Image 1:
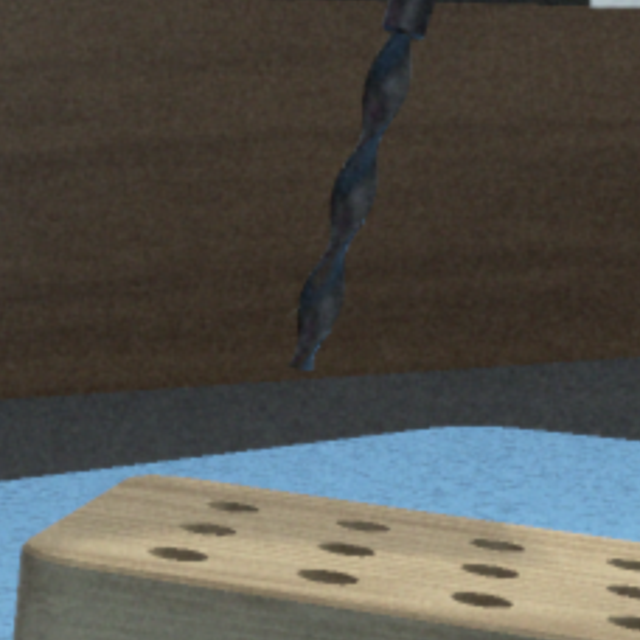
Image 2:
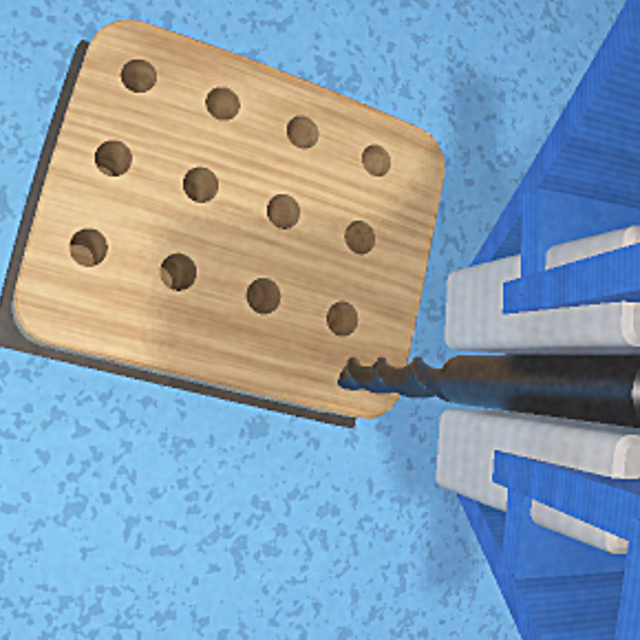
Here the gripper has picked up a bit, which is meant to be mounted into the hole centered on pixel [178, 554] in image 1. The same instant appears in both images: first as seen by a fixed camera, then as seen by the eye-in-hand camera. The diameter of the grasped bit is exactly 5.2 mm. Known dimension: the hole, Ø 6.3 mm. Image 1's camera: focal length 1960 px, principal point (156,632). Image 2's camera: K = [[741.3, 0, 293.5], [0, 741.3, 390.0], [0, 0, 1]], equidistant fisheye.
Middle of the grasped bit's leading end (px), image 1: (300,368)
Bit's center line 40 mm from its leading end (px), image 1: (402,34)
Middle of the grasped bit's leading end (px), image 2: (348,373)
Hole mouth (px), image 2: (376,160)
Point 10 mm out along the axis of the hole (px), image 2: (404,147)
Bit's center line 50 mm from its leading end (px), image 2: (505,382)
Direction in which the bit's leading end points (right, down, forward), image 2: [-0.22, -0.04, 0.97]
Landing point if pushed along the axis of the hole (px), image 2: (307,371)
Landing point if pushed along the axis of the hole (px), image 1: (284,498)
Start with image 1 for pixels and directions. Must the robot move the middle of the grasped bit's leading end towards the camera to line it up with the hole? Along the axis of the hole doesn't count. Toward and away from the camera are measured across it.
Yes
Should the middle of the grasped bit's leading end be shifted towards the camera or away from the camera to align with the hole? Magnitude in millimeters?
Towards, 40.5 mm
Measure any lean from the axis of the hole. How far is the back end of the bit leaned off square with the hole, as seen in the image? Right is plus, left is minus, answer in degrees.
10°
